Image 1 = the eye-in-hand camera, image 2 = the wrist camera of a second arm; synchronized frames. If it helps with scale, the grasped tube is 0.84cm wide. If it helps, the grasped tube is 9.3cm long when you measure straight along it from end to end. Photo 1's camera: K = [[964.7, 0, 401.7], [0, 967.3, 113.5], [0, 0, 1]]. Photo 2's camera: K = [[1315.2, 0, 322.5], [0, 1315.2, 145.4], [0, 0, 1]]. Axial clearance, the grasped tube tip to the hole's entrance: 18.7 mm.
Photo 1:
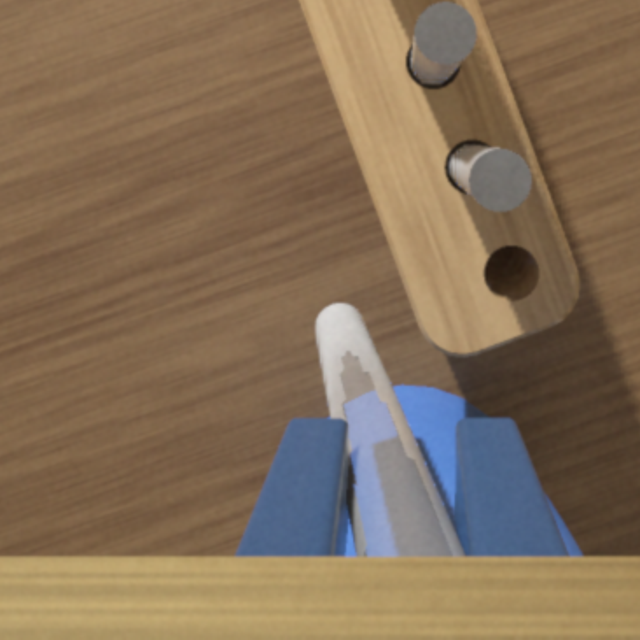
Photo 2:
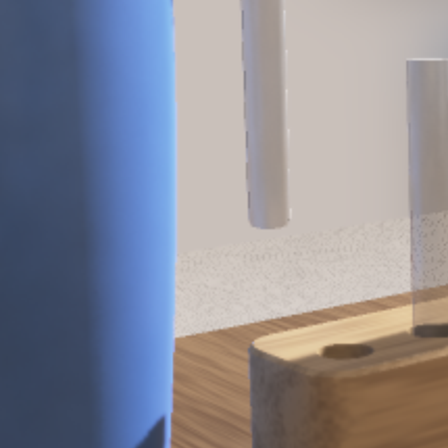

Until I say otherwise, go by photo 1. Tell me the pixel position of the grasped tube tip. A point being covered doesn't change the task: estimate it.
(339, 327)
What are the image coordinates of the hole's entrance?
(511, 273)
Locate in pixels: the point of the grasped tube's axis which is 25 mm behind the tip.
(351, 366)
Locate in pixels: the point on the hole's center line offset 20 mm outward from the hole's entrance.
(525, 290)
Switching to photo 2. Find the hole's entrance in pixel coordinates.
(345, 351)
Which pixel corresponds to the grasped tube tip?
(269, 223)
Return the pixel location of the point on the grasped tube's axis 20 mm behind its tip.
(266, 125)
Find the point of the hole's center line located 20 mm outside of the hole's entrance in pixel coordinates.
(342, 241)
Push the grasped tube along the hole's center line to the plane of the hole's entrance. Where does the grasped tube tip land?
(272, 314)
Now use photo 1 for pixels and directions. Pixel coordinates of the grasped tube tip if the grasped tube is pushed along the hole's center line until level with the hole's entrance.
(346, 307)
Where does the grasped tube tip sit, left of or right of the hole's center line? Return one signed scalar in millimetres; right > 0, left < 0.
-30.9
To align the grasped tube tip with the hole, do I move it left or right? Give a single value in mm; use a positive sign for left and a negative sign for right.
-30.9
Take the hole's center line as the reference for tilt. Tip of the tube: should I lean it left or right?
Right.
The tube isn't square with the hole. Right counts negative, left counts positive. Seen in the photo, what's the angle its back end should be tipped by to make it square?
8°
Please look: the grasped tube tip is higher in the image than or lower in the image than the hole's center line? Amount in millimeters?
6.3 mm lower
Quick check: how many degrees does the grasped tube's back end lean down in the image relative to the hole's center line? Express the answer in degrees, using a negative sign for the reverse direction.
1
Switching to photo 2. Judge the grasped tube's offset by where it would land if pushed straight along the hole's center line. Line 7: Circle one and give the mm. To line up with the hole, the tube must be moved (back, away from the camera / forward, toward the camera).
Forward, toward the camera, 28.4 mm
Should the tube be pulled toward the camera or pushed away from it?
pulled
